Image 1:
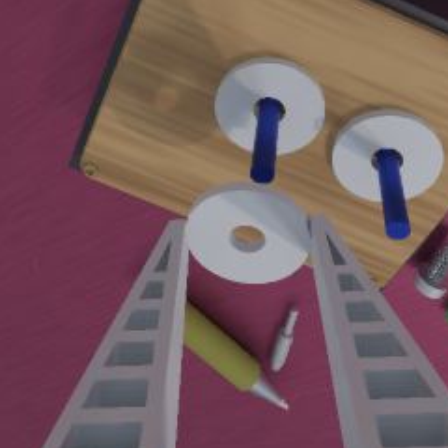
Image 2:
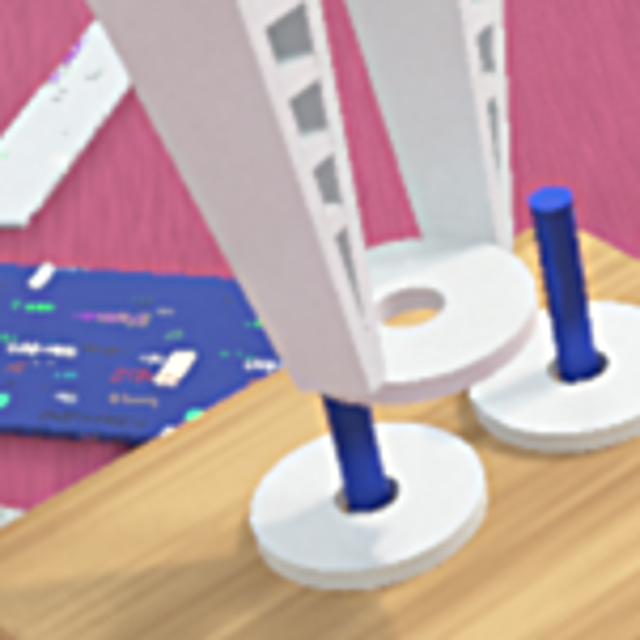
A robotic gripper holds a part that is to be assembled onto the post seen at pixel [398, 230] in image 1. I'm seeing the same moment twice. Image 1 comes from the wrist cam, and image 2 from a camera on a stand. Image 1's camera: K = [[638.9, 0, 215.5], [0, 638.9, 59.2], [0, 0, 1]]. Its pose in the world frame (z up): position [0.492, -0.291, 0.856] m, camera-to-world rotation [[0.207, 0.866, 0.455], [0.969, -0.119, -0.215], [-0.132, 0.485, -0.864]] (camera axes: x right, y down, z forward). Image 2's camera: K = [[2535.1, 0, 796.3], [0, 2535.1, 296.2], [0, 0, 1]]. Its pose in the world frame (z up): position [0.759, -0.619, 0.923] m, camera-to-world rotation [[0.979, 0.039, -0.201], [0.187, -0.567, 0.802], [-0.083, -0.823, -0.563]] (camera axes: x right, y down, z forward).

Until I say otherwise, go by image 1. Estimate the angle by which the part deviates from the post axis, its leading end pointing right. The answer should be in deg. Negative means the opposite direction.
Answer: 0
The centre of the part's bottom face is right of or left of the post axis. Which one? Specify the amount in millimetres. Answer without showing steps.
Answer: Left, 44.7 mm
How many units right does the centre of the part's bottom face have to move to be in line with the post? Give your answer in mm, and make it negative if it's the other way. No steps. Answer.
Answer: 44.7
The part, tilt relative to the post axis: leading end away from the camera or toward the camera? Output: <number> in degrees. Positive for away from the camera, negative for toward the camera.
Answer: 0
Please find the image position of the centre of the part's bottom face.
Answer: (248, 228)
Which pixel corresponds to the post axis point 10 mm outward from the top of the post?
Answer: (402, 255)
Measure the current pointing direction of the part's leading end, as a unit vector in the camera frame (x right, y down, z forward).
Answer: [0.13, -0.49, 0.86]
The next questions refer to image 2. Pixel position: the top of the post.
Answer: (550, 197)
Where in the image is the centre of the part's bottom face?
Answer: (414, 330)
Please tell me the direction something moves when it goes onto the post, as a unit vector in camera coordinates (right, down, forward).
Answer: [0.08, 0.82, 0.56]
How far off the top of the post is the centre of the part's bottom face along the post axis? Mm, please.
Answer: 4.2 mm
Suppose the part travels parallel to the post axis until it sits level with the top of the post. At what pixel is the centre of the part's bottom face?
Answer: (418, 353)
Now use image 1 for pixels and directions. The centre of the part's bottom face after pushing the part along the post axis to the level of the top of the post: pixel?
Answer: (249, 219)
